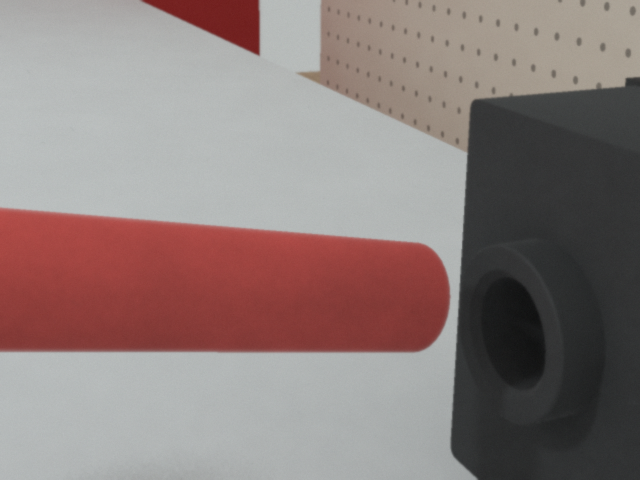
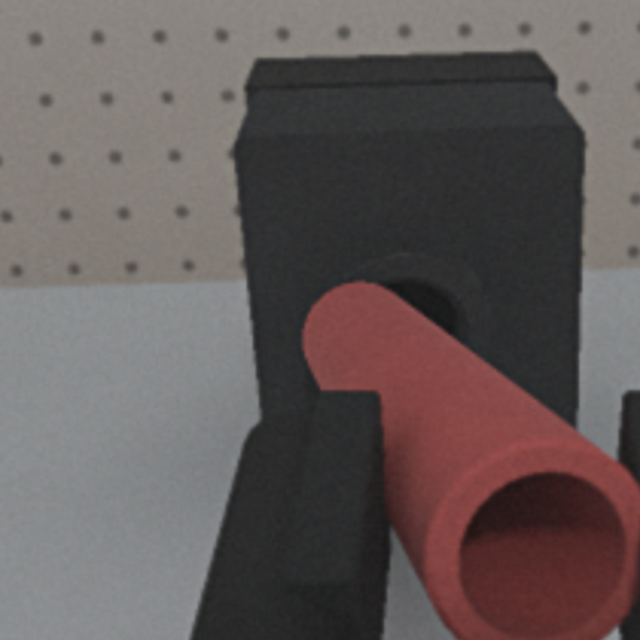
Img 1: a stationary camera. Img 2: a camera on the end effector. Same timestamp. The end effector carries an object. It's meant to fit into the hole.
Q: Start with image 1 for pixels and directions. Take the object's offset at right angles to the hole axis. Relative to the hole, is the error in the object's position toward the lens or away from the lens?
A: Away from the lens
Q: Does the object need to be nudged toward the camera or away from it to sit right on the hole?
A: Toward it
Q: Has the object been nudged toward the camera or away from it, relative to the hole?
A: Away from it
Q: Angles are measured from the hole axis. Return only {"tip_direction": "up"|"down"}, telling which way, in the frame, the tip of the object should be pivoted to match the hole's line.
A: {"tip_direction": "up"}
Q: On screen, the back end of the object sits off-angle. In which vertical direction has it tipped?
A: Up
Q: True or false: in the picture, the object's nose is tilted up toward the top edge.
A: False
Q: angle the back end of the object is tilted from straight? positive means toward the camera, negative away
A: +14°
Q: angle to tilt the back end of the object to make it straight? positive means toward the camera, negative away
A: -14°
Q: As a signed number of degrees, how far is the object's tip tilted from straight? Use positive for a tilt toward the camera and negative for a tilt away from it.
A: -14°
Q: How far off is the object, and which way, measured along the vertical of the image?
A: 11 mm toward the top
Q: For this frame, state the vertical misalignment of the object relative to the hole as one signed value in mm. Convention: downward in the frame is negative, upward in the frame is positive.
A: +11 mm
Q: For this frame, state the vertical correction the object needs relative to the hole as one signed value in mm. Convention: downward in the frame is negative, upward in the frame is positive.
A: -11 mm
